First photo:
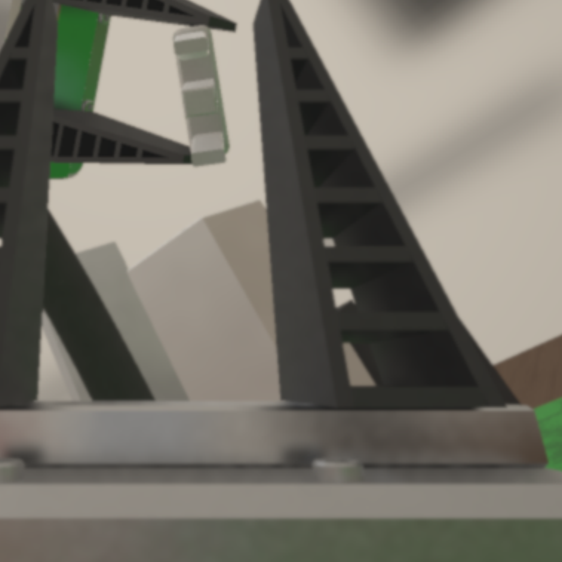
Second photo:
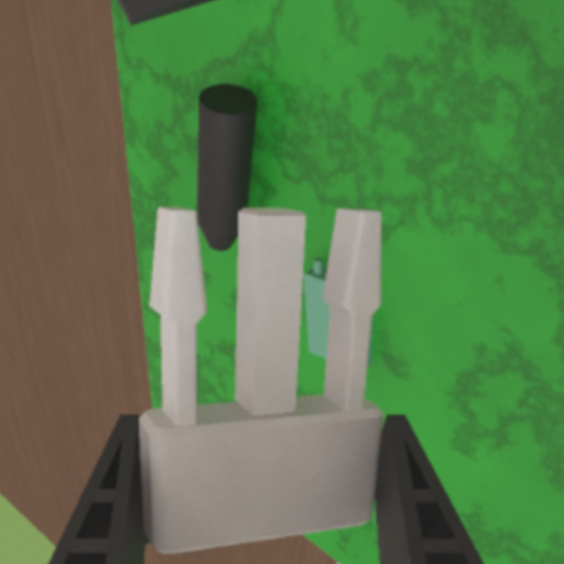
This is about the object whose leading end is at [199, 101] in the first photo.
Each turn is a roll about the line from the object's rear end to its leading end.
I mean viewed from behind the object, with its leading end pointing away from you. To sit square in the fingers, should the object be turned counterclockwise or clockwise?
counterclockwise

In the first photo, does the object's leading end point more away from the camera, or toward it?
toward

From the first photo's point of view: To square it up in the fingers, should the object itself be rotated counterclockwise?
no

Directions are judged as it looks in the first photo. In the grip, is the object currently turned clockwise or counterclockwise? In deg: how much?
19 deg counterclockwise
